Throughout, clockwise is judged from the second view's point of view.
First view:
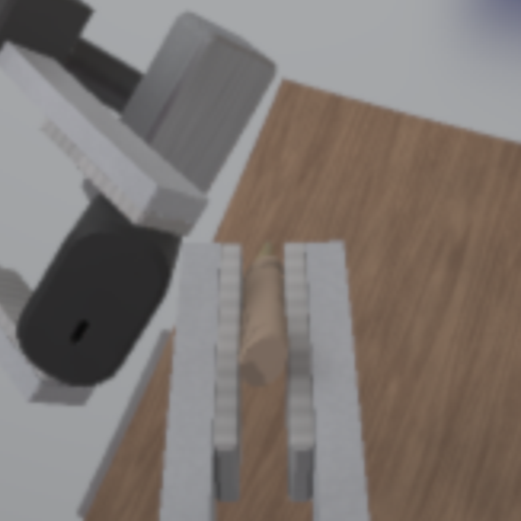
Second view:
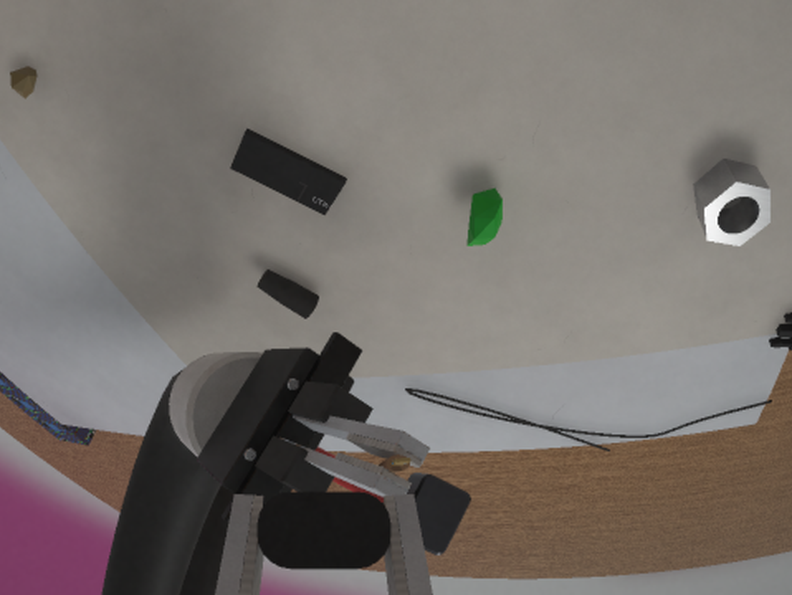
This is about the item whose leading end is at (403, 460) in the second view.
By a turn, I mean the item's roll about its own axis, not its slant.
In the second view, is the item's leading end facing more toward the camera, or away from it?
Toward

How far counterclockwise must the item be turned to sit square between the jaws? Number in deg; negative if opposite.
-29
